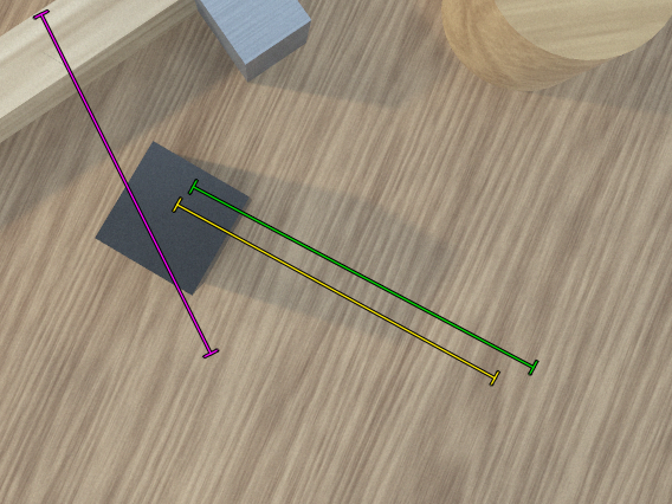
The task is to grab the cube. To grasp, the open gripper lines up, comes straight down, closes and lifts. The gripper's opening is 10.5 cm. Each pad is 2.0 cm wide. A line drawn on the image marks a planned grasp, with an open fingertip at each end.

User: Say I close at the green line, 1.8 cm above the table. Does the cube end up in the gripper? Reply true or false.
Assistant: false
